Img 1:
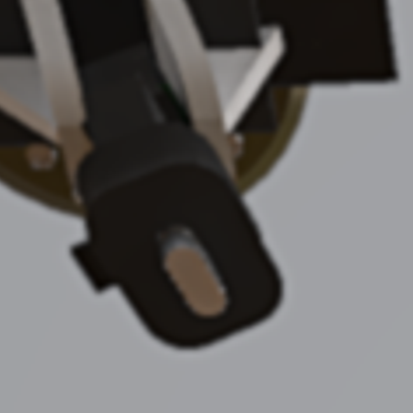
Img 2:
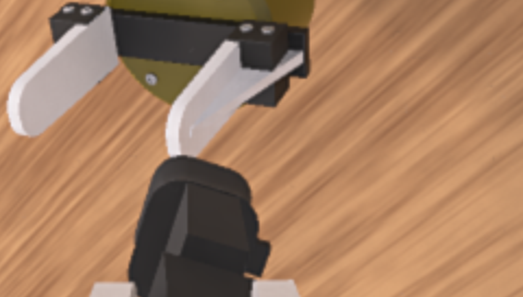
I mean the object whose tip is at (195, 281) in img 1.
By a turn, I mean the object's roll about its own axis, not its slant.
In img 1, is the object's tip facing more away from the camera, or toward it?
toward
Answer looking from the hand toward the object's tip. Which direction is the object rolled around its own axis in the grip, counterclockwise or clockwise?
clockwise
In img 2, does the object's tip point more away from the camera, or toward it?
away
